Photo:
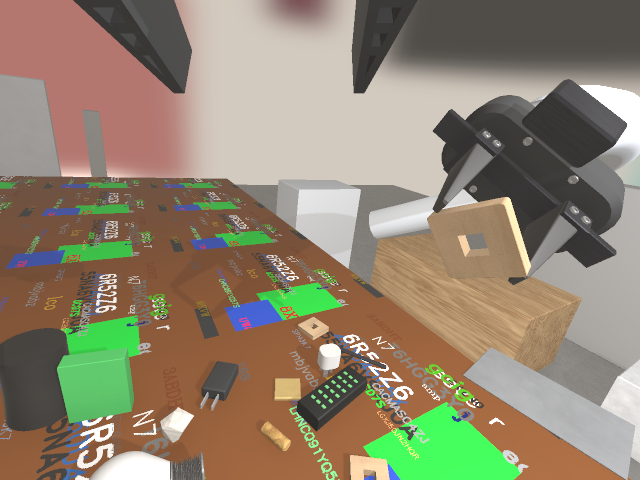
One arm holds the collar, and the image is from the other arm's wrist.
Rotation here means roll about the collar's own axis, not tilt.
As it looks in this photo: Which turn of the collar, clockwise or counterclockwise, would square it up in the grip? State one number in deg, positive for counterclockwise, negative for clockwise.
29
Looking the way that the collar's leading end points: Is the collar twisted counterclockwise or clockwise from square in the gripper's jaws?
counterclockwise
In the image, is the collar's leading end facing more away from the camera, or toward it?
toward
